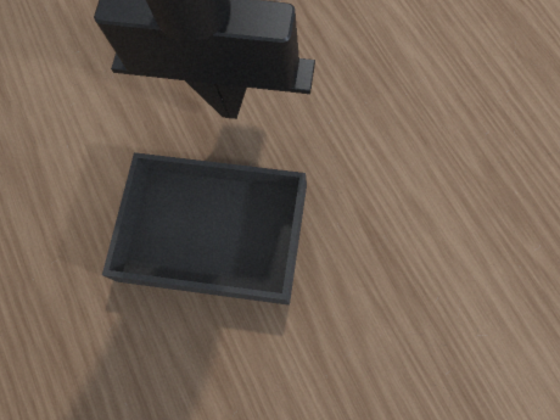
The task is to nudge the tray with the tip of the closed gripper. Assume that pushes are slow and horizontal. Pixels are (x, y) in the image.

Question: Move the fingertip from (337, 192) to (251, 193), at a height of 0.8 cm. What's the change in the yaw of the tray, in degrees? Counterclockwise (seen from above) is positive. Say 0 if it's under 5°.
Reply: 15
